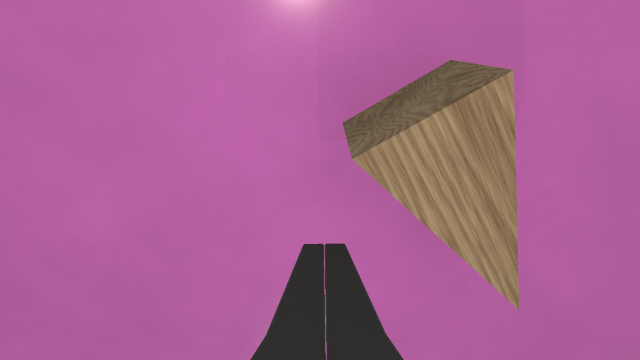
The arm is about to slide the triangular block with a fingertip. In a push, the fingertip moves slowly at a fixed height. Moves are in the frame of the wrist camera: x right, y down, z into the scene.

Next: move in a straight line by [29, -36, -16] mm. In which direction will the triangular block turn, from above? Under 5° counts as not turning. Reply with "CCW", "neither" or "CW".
CW
